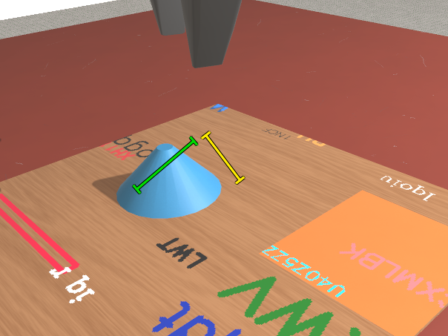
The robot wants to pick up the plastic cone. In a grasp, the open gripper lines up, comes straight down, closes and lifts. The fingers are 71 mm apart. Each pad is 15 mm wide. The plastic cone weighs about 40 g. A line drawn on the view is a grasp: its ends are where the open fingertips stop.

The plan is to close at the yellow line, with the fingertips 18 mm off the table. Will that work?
No.
